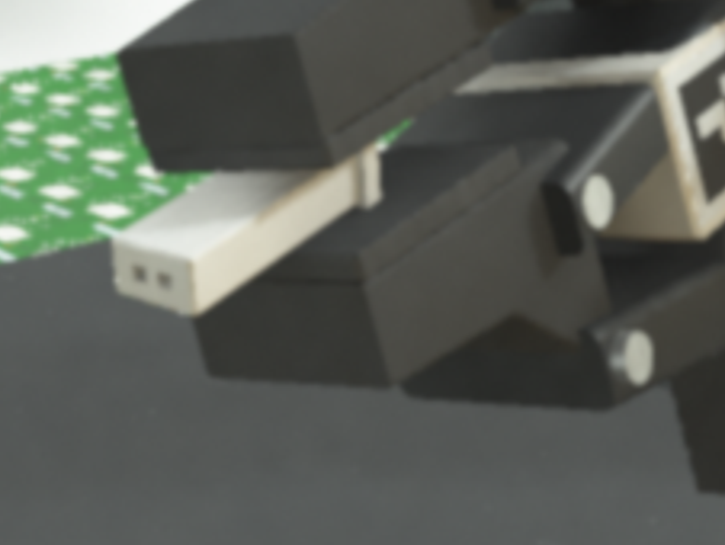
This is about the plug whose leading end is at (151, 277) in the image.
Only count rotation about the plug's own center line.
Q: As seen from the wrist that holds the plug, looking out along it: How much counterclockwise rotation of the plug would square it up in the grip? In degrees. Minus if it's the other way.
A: -14
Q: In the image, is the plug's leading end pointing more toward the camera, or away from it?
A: toward
